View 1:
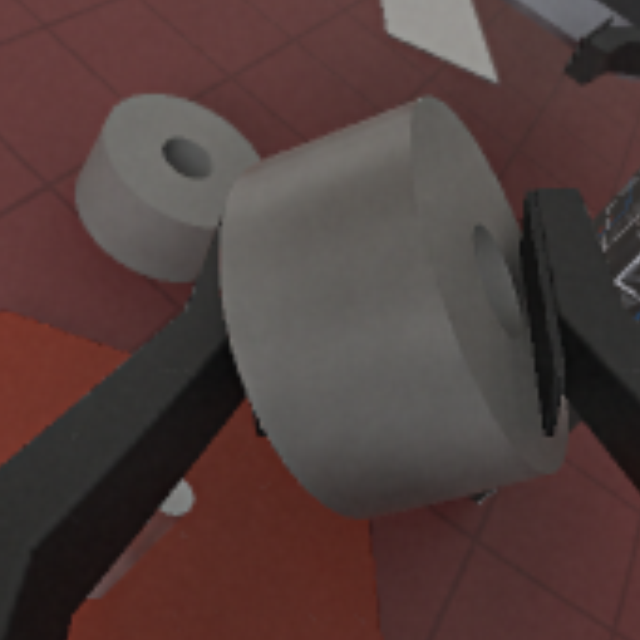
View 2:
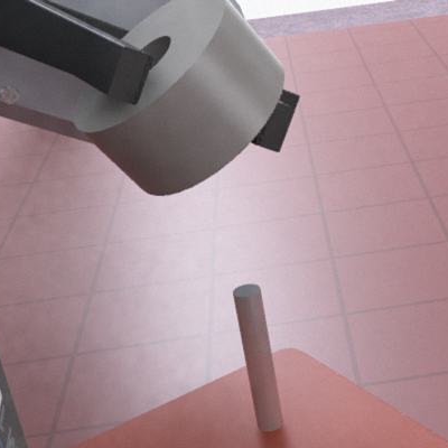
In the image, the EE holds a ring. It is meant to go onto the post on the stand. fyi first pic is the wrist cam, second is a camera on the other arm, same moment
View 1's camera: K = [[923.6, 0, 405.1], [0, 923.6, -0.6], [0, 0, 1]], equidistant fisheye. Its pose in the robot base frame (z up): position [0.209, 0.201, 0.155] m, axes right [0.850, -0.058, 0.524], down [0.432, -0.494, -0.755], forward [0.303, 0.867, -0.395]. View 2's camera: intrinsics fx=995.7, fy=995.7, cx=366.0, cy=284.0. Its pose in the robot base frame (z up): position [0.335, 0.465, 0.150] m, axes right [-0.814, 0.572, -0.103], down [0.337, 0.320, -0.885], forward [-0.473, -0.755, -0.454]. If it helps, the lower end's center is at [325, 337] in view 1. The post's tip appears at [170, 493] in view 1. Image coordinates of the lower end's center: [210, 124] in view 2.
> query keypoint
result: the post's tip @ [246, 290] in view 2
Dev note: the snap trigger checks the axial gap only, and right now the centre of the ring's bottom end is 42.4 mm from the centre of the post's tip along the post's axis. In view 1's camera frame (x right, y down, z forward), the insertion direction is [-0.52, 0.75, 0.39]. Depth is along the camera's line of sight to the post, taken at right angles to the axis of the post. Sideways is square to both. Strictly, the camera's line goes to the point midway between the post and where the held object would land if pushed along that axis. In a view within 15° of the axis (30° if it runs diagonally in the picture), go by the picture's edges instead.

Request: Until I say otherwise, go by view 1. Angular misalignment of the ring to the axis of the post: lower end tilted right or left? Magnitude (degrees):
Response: Left, 29°
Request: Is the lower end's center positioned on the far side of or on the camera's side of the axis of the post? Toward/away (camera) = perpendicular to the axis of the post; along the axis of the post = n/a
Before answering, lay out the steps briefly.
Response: View 1: lower end at [325, 337], post at [170, 493]
View 2: lower end at [210, 124], post at [246, 290]
Let g be the gap along the axis, d the offset away from view 1's camera, and s the offset to the right in view 1
s ≈ 1.4 mm
In view 1 it looks 24.2 mm out along the axis: 0.55 g + 0.83 d - 0.01 s = 24.2
In view 2 it looks 37.6 mm out along the axis: 0.9 g - 0.44 d + 0.04 s = 37.6
Solving: g = 42.3 mm, d = 1.2 mm
Answer: Far side
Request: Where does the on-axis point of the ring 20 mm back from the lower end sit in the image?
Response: [494, 283]
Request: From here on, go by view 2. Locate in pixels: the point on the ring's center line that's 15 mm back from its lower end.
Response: [164, 76]
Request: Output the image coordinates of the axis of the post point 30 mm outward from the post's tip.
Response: [225, 174]
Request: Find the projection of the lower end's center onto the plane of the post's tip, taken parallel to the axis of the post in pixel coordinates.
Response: [240, 293]
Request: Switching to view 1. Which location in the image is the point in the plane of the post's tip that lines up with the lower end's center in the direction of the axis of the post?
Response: [182, 496]
